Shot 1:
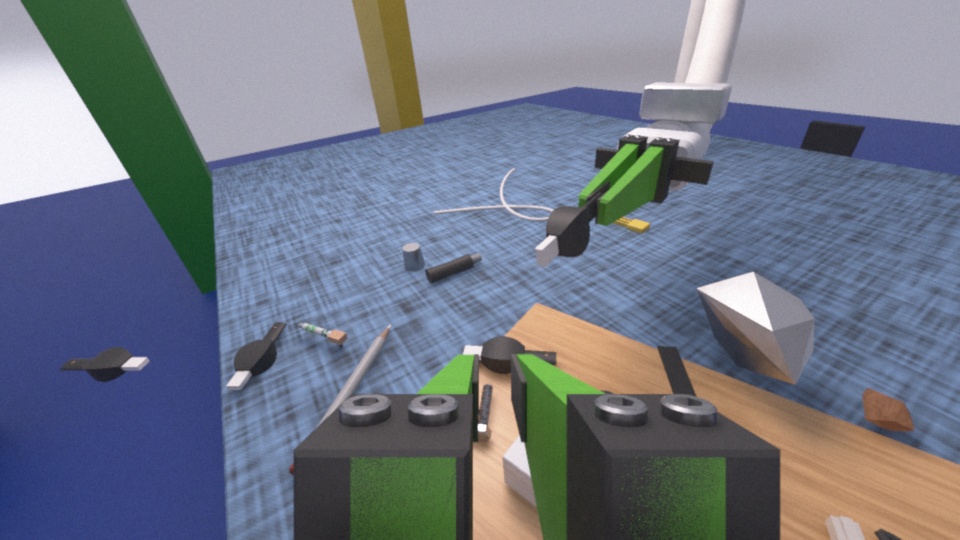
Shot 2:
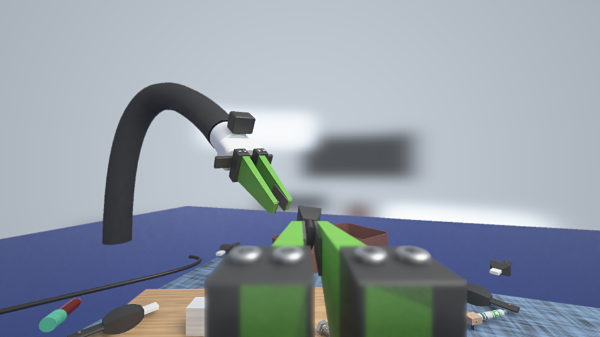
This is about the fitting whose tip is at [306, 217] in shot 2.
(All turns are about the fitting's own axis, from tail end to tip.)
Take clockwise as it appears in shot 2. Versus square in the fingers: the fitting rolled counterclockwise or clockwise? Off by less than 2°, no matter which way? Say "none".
Clockwise

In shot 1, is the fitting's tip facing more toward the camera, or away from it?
Toward

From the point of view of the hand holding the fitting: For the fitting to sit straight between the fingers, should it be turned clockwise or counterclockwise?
Counterclockwise
